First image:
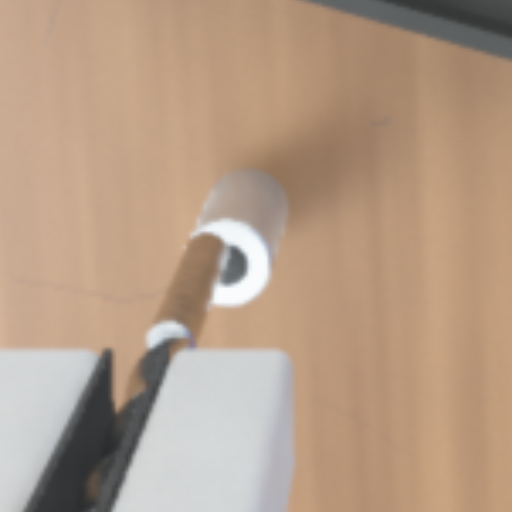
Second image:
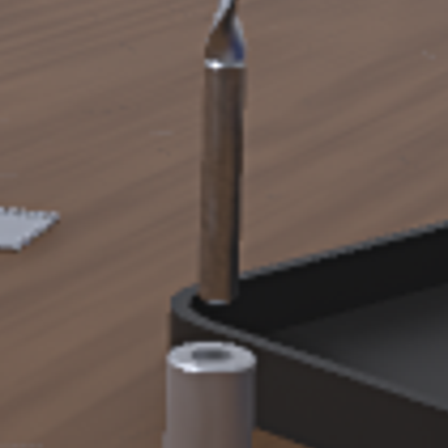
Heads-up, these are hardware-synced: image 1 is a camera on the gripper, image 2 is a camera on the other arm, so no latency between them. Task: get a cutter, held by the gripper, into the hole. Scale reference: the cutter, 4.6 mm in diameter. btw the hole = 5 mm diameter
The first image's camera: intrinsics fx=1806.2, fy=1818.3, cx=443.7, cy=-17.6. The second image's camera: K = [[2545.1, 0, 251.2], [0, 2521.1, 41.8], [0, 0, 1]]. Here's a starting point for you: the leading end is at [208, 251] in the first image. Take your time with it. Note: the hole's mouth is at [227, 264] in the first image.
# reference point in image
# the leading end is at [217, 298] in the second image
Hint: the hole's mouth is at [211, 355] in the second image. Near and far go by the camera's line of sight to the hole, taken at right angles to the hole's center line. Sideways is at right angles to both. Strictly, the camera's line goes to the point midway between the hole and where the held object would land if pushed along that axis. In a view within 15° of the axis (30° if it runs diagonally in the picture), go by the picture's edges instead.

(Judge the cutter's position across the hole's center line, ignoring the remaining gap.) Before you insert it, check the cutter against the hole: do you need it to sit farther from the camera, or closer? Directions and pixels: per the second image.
Closer

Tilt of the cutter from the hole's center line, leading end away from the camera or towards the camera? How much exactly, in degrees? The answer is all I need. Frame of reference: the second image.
0 degrees
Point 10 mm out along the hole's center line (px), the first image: [215, 295]
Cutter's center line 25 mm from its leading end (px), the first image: [173, 336]
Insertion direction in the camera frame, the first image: [0.00, -0.17, 0.98]
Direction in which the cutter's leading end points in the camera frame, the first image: [0.00, -0.17, 0.98]
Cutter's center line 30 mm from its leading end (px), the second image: [225, 42]
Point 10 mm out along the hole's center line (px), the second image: [213, 270]
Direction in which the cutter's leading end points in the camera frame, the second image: [-0.03, 0.98, 0.20]
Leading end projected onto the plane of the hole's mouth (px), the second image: [216, 345]
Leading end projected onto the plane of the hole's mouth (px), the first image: [214, 234]
